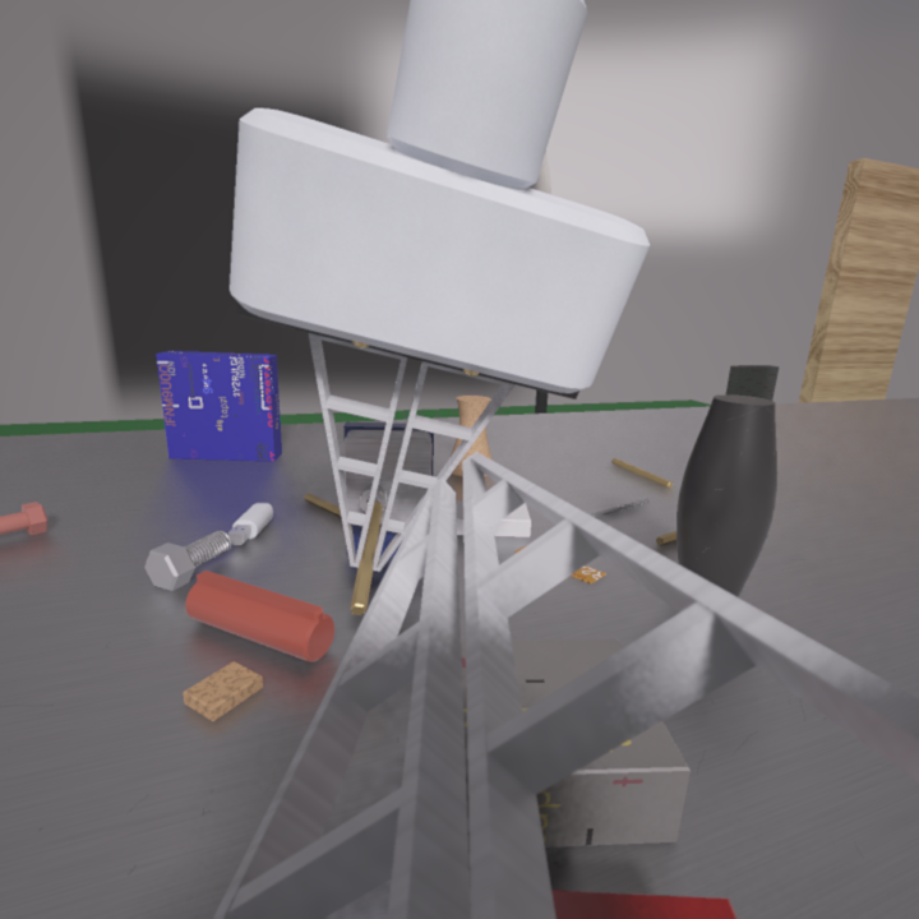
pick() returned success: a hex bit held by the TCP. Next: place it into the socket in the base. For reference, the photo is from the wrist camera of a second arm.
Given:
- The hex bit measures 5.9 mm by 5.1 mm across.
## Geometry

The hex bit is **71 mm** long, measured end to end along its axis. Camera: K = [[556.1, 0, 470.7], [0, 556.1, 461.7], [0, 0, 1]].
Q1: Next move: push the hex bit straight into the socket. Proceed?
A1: Not yet. Swing the hex bit's rear end 11.5° closer to the camera, pivoting on its tip. Roll it 12.4° counterclockwise, as seen from its rear end. Shift the hex bit 2.2 mm left and 0.6 mm farther from the camera. Then push it straight in.
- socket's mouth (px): [372, 502]
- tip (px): [376, 506]
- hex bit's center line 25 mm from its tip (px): [371, 536]
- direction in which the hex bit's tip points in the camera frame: [-0.05, -0.47, 0.88]
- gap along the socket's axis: 5.4 mm
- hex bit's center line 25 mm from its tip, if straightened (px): [373, 527]
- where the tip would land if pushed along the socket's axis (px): [377, 501]
